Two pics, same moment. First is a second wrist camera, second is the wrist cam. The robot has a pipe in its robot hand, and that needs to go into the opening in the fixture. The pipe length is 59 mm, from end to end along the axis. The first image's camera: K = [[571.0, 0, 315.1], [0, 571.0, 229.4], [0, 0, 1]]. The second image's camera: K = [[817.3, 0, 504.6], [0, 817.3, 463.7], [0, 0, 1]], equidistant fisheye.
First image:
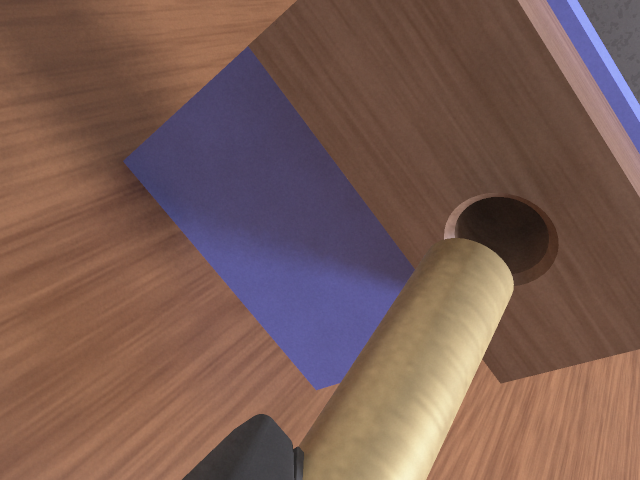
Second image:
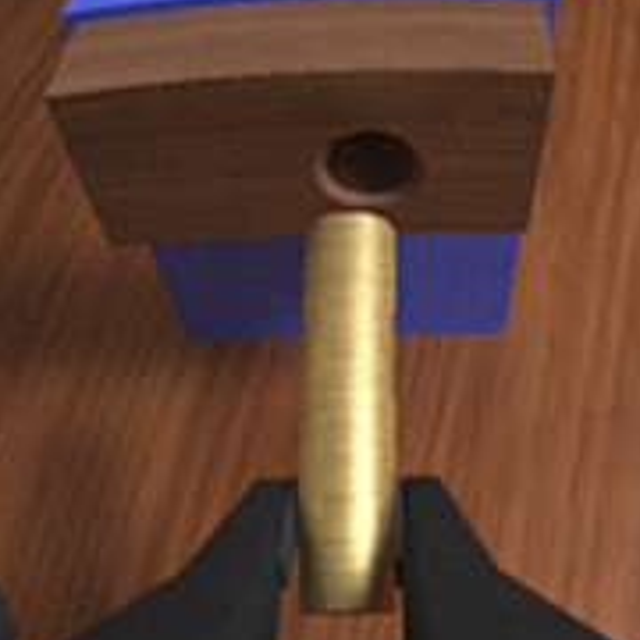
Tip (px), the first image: (467, 275)
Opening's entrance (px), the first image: (499, 241)
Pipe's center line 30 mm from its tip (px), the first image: (380, 430)
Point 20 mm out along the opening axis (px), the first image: (479, 314)
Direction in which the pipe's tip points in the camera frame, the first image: [0.52, -0.57, 0.64]
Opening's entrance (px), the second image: (370, 170)
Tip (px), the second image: (350, 234)
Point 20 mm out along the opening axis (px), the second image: (365, 263)
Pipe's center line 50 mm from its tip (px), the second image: (346, 548)
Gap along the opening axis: 12.6 mm
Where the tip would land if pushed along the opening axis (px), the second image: (354, 178)
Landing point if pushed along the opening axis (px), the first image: (480, 233)
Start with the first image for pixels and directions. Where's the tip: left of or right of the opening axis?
Left
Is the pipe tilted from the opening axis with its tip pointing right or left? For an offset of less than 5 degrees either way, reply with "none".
Right
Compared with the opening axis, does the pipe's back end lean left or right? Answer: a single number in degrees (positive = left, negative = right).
8
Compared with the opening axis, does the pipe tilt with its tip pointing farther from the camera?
No
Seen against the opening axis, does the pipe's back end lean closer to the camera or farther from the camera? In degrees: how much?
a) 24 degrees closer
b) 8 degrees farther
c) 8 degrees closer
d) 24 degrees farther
b
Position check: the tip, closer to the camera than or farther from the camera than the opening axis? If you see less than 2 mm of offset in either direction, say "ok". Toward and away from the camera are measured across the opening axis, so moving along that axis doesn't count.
ok
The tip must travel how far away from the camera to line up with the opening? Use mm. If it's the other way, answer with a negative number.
0.7
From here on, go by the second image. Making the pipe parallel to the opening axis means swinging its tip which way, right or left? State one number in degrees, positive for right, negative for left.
1
